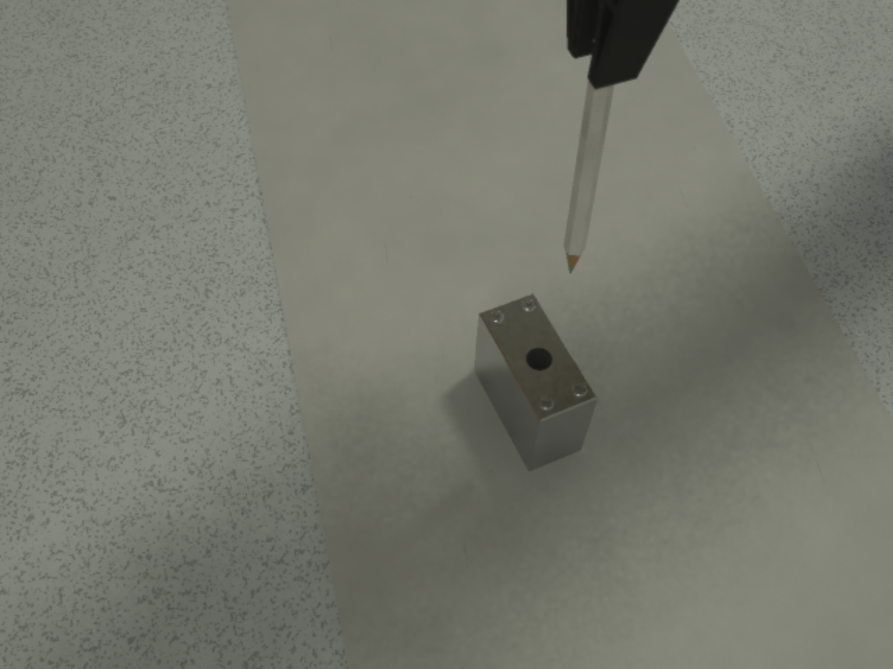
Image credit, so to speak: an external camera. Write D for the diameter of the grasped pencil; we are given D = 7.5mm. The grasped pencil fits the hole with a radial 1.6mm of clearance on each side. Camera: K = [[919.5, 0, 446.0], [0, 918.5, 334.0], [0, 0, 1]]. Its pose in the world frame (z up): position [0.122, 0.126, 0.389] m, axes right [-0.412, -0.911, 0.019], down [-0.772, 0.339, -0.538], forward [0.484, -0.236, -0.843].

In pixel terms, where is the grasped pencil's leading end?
(570, 272)
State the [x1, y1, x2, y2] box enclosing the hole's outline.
[525, 347, 552, 370]
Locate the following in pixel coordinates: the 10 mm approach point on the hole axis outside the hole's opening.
(541, 345)
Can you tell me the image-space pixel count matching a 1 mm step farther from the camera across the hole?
2.1
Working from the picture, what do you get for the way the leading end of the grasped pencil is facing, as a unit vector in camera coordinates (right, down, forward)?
[0.00, 0.59, 0.81]
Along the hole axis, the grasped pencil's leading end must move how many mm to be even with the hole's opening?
55.4 mm
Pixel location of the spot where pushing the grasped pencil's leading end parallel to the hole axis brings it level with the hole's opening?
(552, 354)
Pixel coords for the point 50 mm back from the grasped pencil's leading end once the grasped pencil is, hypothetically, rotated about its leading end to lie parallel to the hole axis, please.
(592, 175)
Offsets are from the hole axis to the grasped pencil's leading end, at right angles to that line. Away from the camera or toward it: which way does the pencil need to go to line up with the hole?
toward
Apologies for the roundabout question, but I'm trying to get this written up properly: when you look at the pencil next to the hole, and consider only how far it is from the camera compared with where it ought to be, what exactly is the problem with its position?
It's too far from the camera
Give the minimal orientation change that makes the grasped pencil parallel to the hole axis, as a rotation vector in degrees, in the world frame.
[0, -4, 0]
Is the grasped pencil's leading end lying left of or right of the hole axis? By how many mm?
right, 4.7 mm
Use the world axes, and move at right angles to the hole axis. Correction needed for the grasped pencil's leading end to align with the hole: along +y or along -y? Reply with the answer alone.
+y
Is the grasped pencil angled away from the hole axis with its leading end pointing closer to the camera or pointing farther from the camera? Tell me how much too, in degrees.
closer, 3°
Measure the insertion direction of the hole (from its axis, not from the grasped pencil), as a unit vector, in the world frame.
[0.00, 0.00, -1.00]
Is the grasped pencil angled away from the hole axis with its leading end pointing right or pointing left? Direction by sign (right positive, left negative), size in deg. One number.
2
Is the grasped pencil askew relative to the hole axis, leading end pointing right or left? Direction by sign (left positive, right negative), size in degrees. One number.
-2
